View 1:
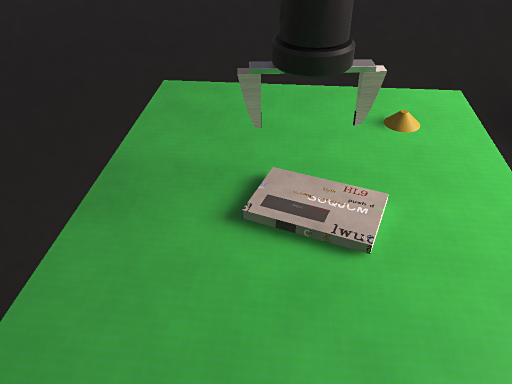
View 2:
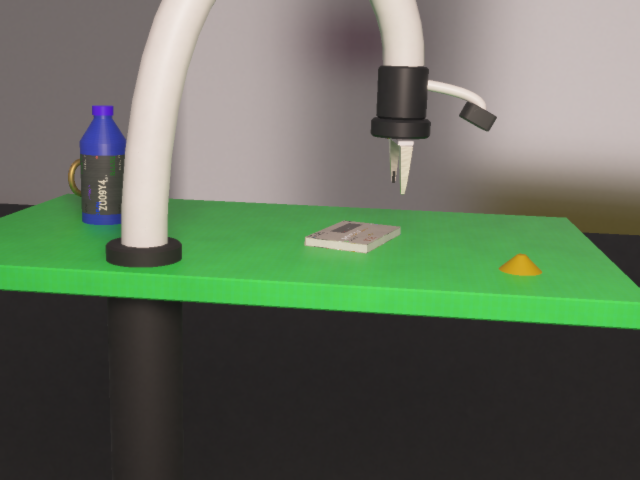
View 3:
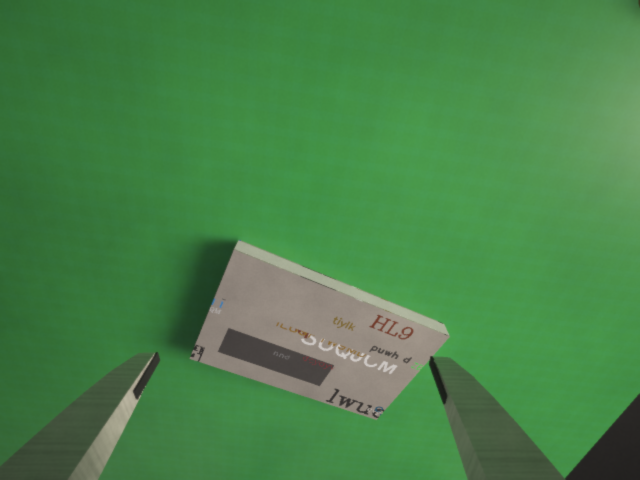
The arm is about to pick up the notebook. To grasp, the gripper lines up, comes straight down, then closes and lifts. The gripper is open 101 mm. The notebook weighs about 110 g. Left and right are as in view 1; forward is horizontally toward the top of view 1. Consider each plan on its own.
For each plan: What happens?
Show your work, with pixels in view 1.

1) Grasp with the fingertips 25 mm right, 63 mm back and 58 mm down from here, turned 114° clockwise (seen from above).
Open fingertips: (319, 232) and (344, 177)
Their height above the table: 15 mm
Way in: clear.
Between the pads: nothing. They close 4 mm short of it.
Answer: The fingers miss it, and close on air.

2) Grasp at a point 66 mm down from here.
Open fingertips: (261, 176) and (346, 174)
Their height above the table: 7 mm
Way in: clear.
The fingers overlap it by 5 mm from their tips.
They meet a corner or a slope.
That's too steep for friction to hold.
Answer: It slips out as the fingers close.

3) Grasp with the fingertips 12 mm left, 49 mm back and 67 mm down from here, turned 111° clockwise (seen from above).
Open fingertips: (283, 231) and (308, 177)
Their height above the table: 5 mm
Way in: clear.
The fingers overlap it by 6 mm from their tips.
Width at the pads: 87 mm
Once gripped, the pads press on it head-on.
Weight: about 110 g
Center of mass: (316, 205), 22 mm horizontally from the middle of where it's gripped
The pads can hold that.
Answer: It's held firmly, and lifts cleanly.

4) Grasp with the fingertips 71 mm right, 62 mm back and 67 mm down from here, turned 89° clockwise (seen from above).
Open fingertips: (362, 180) and (388, 240)
Their height above the table: 6 mm
Way in: clear.
The fingers overlap it by 5 mm from their tips.
They meet a corner or a slope.
That's too steep for friction to hold.
Answer: It slips out as the fingers close.

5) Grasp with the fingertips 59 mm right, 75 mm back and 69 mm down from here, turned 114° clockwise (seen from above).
Open fingertips: (355, 249) and (375, 191)
Their height above the table: 3 mm
Way in: clear.
The fingers overlap it by 8 mm from their tips.
Width at the pads: 87 mm
Once gripped, the pads press on it head-on.
Weight: about 110 g
Center of mass: (316, 205), 54 mm horizontally from the middle of where it's gripped
The pads can hold that.
Answer: It's held firmly, and lifts cleanly.

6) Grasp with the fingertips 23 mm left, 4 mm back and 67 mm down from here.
Open fingertips: (241, 178) and (327, 176)
Their height above the table: 6 mm
Way in: clear.
The fingers overlap it by 6 mm from their tips.
They meet a corner or a slope.
That's too steep for friction to hold.
Answer: It slips out as the fingers close.
